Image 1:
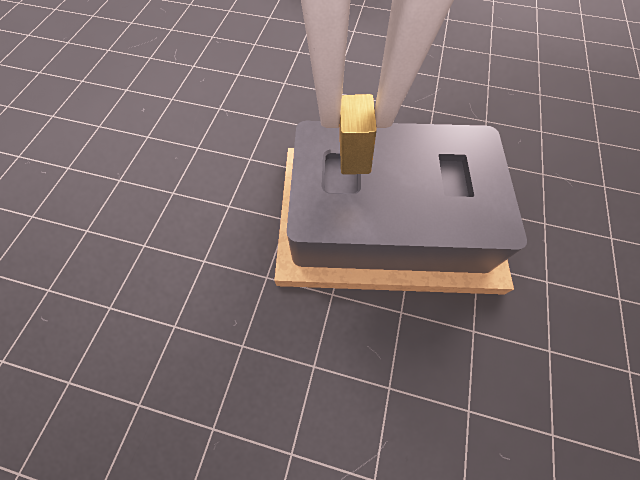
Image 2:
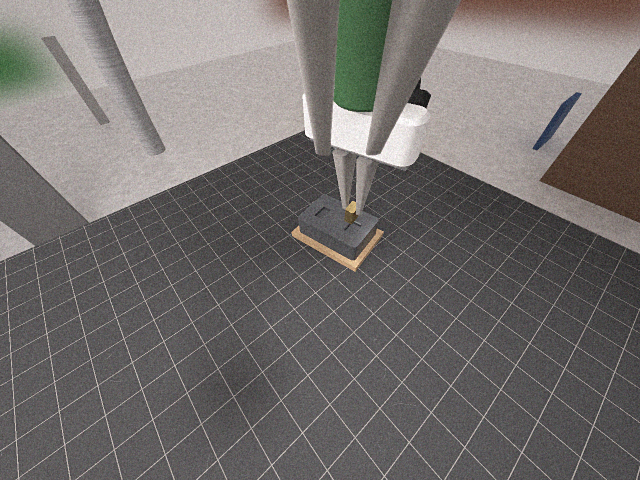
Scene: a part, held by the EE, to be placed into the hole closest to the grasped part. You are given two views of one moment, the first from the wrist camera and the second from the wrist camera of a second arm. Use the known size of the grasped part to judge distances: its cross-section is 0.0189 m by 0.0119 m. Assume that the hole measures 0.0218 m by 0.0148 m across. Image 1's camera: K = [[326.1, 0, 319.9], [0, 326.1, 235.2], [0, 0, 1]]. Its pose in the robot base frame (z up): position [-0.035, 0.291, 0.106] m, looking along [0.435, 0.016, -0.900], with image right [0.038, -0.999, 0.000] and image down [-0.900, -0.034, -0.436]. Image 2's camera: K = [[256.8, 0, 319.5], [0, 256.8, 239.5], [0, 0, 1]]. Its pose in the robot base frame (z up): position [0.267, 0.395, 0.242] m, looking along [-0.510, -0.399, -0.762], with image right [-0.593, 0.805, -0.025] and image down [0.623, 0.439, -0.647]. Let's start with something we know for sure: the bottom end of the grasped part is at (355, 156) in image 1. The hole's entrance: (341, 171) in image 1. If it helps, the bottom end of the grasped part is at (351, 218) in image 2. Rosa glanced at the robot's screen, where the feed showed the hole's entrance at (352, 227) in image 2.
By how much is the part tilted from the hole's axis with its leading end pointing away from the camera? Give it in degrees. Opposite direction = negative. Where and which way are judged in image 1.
-2
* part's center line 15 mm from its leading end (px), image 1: (356, 127)
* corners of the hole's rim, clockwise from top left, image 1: (325, 151), (357, 152), (358, 192), (323, 191)
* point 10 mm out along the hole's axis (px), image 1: (342, 156)
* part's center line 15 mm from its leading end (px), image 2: (352, 210)
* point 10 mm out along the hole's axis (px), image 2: (353, 222)
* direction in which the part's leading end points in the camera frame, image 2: [0.01, 0.59, 0.81]
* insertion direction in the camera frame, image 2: [0.03, 0.65, 0.76]
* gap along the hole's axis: 1.28 cm
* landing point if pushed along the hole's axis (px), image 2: (350, 225)
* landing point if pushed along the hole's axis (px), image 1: (352, 175)
